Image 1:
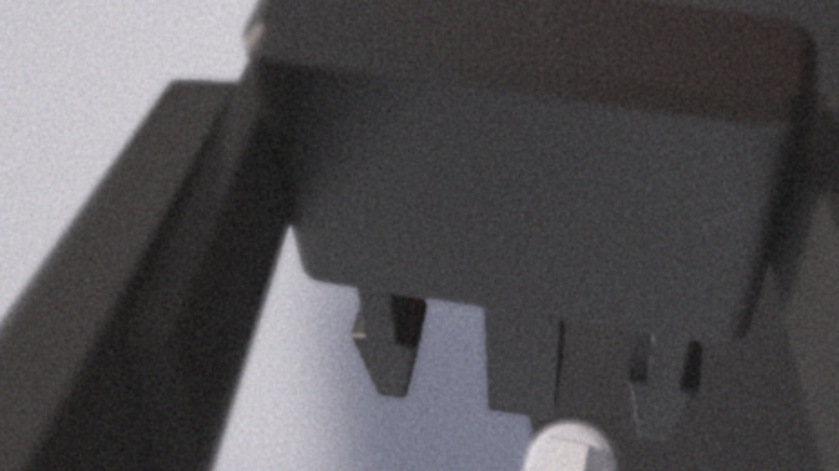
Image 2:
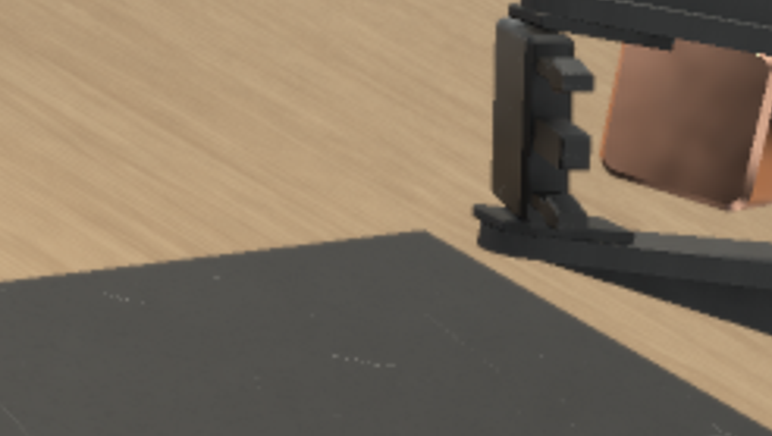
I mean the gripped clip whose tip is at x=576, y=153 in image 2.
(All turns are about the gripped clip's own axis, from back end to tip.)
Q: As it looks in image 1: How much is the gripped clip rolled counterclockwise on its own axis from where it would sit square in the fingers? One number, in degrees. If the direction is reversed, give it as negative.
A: -9
